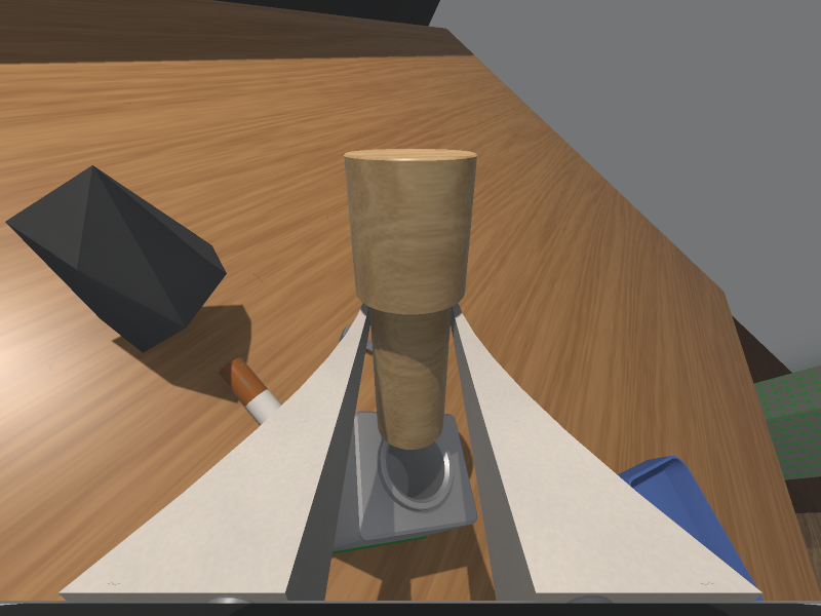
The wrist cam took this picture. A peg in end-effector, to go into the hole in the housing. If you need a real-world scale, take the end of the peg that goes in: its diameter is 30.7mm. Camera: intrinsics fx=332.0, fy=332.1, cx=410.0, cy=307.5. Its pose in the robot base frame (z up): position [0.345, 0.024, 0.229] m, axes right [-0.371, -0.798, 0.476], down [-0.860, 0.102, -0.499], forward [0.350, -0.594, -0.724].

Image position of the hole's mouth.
(418, 461)

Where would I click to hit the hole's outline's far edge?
(440, 445)

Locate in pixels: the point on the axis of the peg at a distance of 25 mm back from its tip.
(410, 383)

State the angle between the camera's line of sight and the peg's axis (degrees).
42

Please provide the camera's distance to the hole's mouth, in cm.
17.3 cm

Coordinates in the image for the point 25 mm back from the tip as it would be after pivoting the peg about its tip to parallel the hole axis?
(438, 403)

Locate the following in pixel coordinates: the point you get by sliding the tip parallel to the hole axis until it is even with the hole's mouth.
(401, 431)

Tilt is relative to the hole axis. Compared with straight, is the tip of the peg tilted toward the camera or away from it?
The tip is tilted 10° away from the camera.

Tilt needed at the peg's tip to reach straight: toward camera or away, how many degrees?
Toward, 10°

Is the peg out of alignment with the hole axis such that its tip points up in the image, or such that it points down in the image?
down

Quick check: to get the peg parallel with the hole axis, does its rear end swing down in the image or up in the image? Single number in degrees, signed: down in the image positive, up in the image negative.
32

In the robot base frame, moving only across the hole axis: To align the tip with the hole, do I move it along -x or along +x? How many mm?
15.5 mm -x

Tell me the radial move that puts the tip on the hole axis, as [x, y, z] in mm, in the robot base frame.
[-15.5, -2.3, 1.4]

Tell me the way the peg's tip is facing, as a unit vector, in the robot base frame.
[-0.58, -0.20, -0.79]

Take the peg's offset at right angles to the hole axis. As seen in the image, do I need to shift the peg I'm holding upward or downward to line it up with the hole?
downward
